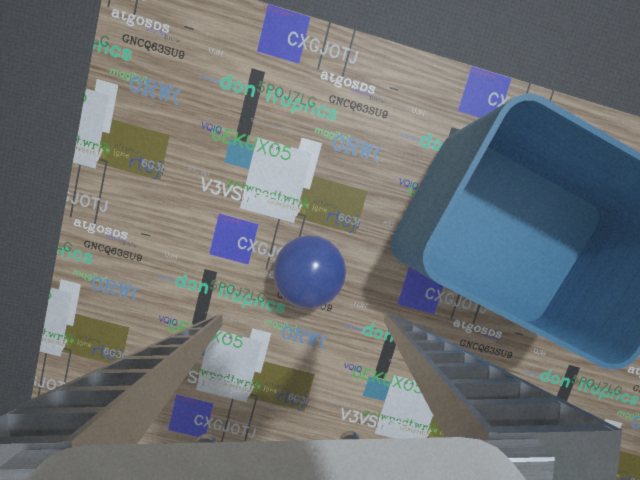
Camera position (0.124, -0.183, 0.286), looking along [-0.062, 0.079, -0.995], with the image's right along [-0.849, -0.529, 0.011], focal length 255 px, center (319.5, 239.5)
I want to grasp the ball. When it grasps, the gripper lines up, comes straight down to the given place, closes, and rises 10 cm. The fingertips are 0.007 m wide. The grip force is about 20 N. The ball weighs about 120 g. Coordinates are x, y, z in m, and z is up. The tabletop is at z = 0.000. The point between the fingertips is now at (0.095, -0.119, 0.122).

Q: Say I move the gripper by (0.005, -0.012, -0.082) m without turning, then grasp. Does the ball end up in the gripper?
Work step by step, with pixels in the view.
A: Open fingertips: (255, 272) and (365, 270)
Their height above the table: 0.040 m
Way in: clear.
The fingers overlap it by 0.032 m from their tips.
Width at the pads: 0.070 m
Once gripped, the pads press on it about 10° from head-on.
Weight: about 120 g
Center of mass: (309, 271), 0.001 m horizontally from the middle of where it's gripped
The pads can hold that.
Answer: Yes.

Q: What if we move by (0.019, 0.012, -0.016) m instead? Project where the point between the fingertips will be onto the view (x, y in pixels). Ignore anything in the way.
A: (273, 309)

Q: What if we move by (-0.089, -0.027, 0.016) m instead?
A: (447, 366)

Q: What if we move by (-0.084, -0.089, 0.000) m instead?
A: (482, 271)

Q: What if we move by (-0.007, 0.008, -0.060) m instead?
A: (309, 303)
